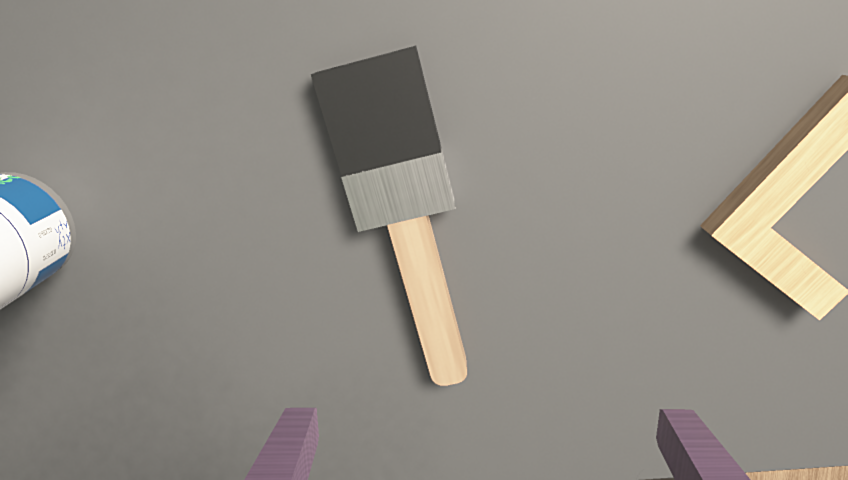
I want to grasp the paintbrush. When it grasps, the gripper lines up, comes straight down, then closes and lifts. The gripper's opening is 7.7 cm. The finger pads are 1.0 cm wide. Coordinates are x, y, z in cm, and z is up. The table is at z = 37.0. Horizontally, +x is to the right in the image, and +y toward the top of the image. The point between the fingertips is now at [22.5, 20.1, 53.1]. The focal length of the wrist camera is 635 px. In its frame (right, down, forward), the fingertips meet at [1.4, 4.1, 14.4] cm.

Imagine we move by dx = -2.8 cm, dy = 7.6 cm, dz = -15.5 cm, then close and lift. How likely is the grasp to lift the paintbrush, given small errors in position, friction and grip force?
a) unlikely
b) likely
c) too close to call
a

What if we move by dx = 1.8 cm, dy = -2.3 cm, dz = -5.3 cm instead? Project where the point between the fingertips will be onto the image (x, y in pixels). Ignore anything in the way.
[529, 384]

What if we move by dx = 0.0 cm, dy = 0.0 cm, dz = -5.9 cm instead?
[473, 309]

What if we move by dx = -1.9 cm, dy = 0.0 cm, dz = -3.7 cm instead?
[408, 342]
